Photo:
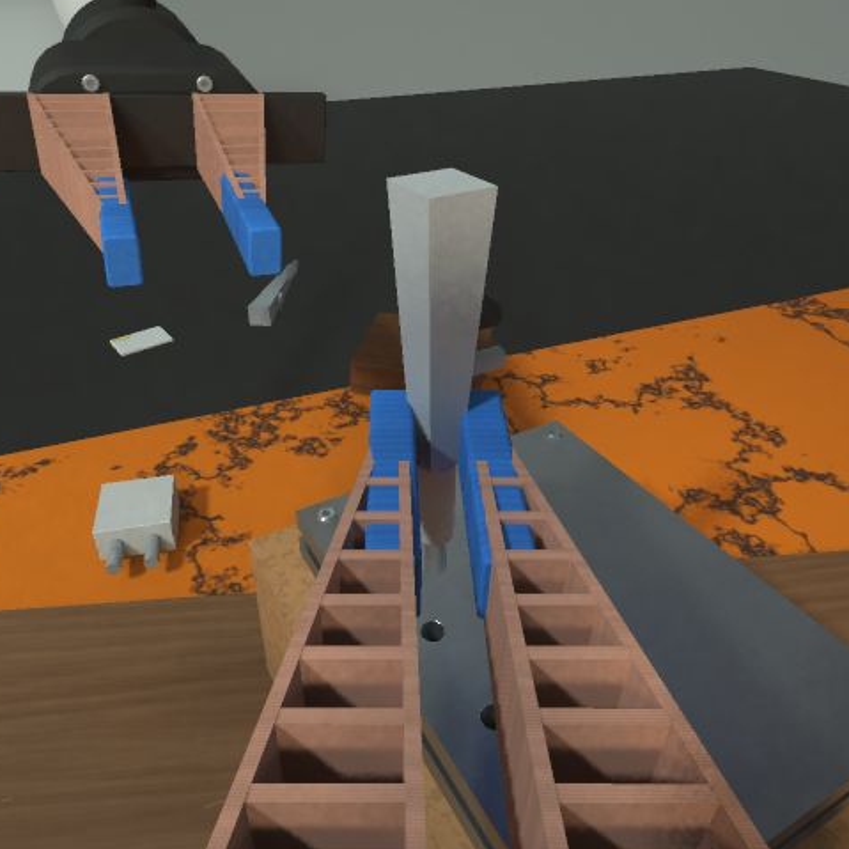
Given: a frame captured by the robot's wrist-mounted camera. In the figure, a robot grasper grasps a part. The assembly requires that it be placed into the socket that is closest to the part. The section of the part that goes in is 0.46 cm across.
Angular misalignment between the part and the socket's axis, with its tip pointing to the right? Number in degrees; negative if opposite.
+0.6
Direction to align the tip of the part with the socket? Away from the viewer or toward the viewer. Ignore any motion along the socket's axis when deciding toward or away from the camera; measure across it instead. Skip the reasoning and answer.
toward
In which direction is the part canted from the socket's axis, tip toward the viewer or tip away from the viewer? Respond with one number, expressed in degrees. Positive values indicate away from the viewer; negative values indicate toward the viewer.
-1.2
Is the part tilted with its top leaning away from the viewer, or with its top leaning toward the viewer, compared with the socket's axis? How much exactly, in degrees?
1.2° away
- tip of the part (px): (433, 566)
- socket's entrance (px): (432, 631)
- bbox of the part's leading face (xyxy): [421, 557, 446, 575]
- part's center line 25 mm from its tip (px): (435, 457)
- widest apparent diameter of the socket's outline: 25 px
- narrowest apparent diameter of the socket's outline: 20 px
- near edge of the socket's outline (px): (432, 641)
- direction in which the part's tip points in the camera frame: [0.02, 0.86, 0.51]
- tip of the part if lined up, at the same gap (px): (434, 573)
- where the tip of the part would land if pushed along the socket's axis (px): (431, 623)
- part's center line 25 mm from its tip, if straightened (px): (437, 459)
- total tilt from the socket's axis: 1.4°
